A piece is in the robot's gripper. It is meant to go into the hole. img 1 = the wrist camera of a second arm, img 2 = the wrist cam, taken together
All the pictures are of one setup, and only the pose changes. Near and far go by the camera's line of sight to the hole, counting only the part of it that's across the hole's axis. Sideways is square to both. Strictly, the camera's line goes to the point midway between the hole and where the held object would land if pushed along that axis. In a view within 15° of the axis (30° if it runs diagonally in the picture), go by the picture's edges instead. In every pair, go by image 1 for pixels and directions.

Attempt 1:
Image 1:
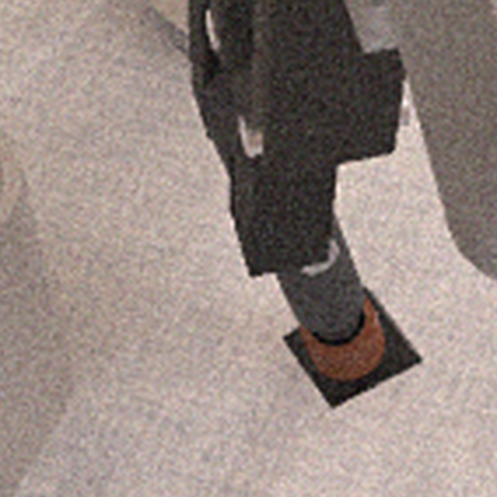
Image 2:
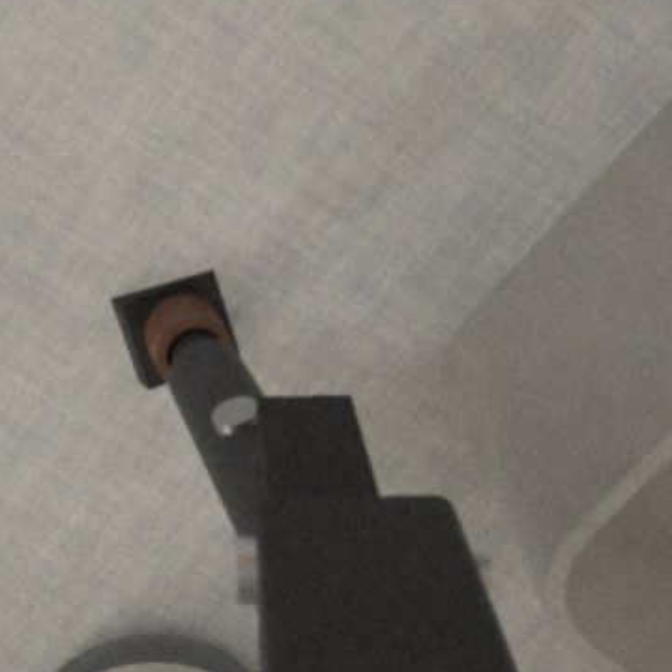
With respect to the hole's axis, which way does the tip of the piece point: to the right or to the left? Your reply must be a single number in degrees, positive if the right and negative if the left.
0

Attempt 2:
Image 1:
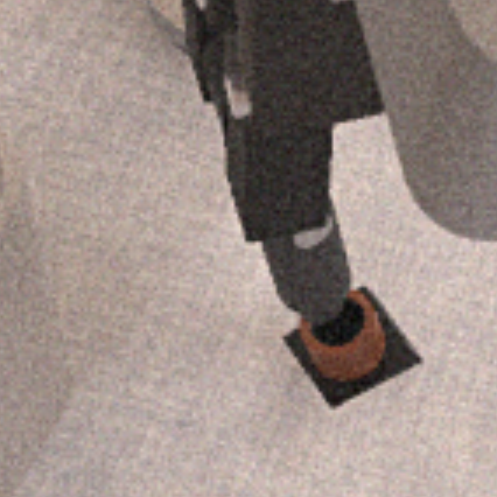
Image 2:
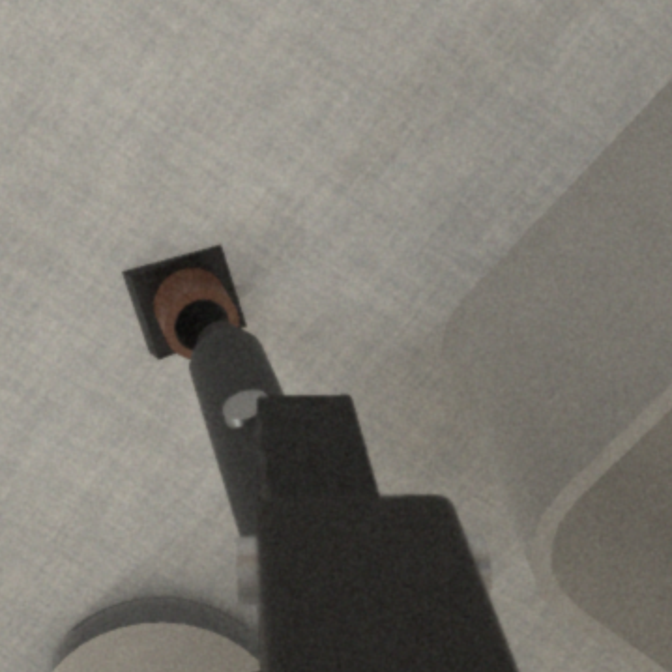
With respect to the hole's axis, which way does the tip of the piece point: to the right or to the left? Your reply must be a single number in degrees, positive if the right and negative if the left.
-4

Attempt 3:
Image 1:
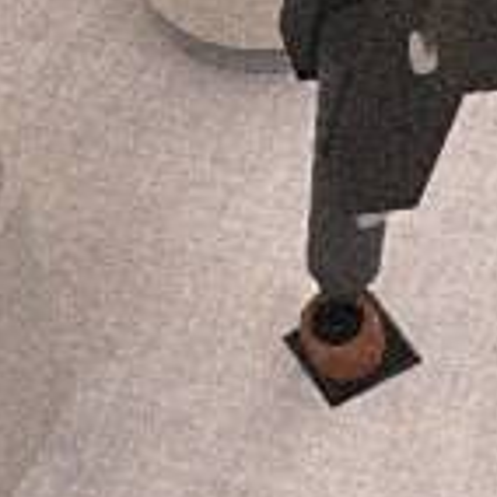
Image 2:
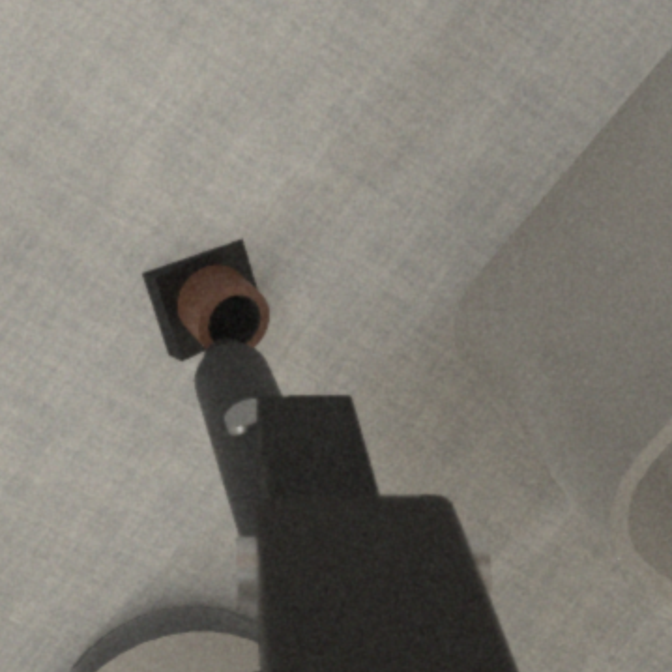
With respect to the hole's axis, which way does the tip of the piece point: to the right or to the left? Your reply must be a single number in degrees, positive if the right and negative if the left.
-14

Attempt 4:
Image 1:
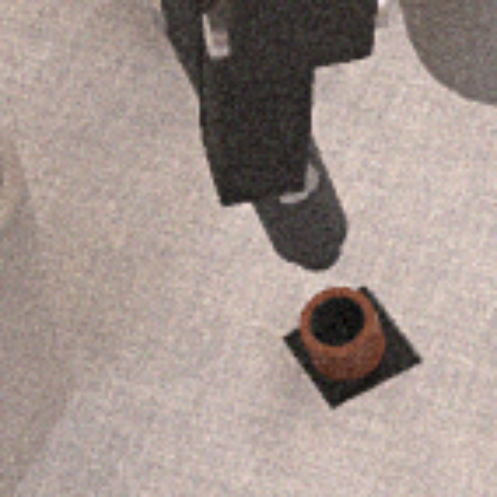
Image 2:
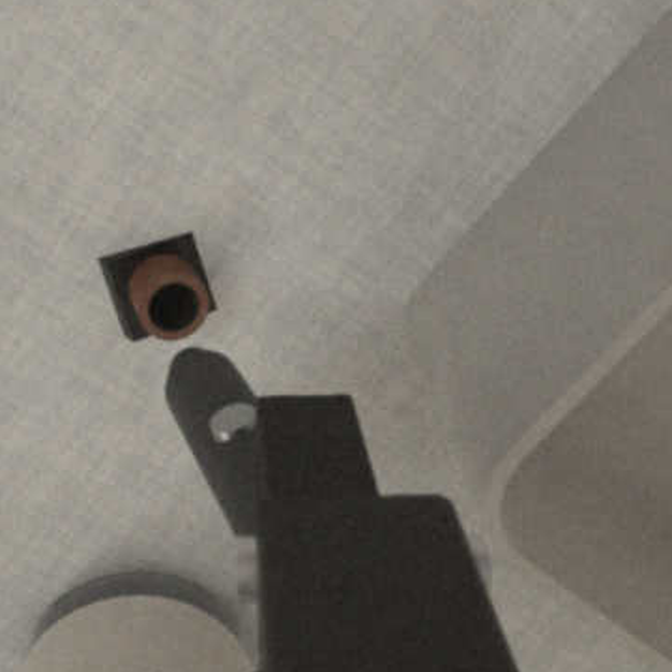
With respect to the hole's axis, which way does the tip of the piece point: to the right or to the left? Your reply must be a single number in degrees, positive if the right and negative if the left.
1
